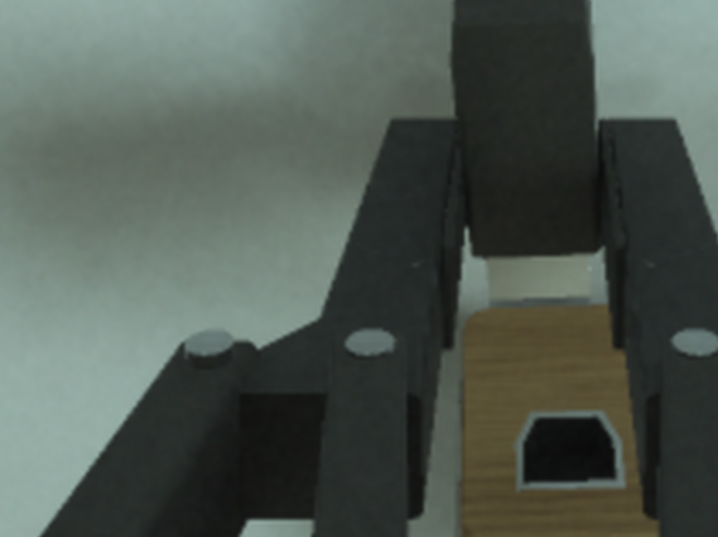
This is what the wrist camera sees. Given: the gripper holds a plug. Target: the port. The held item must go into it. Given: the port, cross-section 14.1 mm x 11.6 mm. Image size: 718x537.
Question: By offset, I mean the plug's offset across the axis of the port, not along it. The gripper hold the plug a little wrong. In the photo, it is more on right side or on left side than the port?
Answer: Left side
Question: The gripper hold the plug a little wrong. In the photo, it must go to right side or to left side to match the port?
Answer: Right side
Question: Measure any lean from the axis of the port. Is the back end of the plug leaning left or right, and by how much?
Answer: Left, 2°
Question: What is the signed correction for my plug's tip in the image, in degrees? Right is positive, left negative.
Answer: -2°
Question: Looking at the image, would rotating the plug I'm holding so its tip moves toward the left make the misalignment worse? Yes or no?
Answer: No
